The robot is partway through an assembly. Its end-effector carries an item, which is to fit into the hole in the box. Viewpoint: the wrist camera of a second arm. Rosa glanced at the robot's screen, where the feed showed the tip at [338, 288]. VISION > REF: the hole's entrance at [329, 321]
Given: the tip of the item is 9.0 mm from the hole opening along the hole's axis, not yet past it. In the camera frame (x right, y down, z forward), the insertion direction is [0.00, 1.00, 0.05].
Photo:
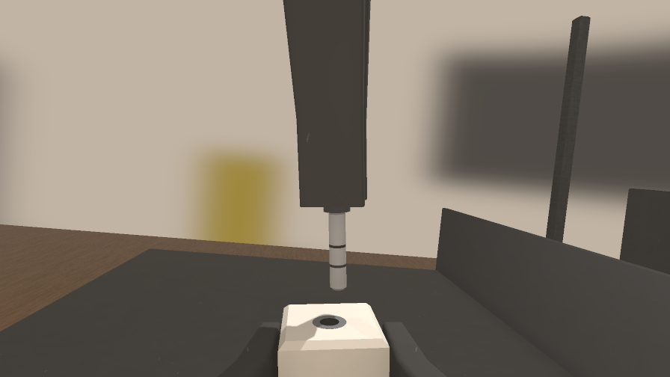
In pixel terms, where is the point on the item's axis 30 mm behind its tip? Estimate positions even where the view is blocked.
[336, 210]

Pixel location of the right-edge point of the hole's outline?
[339, 321]

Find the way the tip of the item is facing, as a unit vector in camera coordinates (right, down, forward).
[0.02, 1.00, 0.09]

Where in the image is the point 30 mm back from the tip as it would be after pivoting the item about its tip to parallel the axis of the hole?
[338, 210]

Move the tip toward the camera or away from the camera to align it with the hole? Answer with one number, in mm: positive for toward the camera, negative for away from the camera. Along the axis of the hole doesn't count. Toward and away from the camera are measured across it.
9.8

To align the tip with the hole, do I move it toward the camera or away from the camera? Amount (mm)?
toward, 9.8 mm

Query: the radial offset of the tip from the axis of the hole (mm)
10.3 mm
